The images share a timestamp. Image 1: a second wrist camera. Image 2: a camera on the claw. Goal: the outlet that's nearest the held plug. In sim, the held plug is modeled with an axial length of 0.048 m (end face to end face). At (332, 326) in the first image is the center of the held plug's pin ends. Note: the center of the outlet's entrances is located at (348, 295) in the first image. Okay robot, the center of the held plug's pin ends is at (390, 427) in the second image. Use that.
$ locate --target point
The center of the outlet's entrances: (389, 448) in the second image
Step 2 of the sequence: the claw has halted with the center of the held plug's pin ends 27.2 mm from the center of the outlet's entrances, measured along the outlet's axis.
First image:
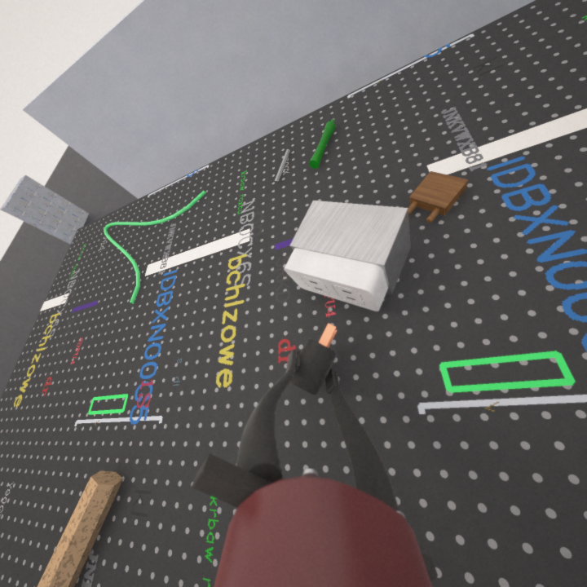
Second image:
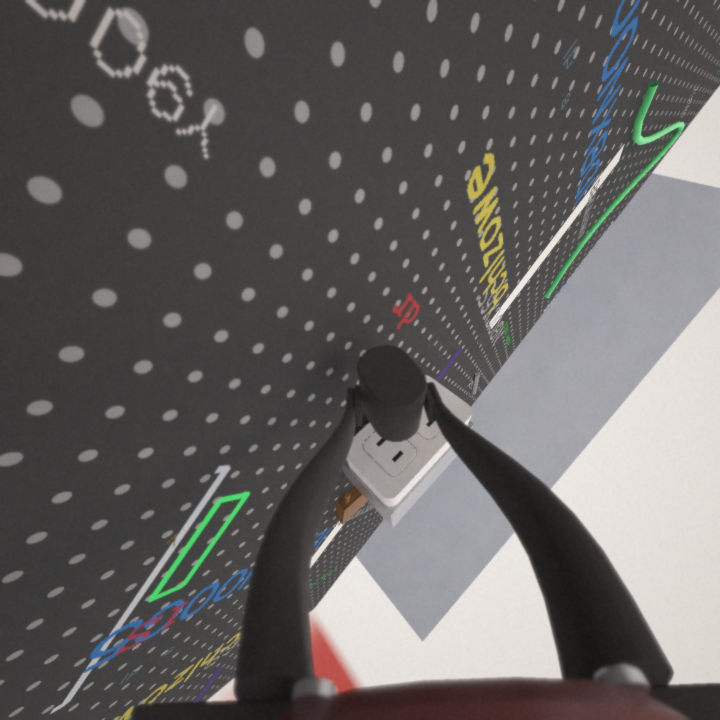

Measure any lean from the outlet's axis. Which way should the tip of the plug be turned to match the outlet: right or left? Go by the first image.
Left
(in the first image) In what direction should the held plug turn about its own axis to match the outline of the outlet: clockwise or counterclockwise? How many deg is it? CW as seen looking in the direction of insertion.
counterclockwise, 14°
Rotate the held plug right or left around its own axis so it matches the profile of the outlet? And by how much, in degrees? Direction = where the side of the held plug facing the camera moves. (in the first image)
left, 14°
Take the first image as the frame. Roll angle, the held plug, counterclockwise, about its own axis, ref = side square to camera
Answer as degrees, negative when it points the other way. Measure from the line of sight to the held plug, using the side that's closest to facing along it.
8
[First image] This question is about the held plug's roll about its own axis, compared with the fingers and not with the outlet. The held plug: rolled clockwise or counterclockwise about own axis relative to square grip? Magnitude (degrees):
counterclockwise, 26°
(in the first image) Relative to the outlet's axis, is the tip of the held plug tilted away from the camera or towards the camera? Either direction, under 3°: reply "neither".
neither
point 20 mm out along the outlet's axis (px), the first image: (338, 318)
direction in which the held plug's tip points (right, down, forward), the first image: [0.47, -0.86, 0.18]
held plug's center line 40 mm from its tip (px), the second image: (390, 384)
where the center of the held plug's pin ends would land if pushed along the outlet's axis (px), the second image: (391, 447)
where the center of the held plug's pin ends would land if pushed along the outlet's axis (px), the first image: (347, 294)
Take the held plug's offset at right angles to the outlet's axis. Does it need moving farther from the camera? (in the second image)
No.
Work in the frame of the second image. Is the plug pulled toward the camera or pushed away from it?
pushed
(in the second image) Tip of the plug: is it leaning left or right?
Left.
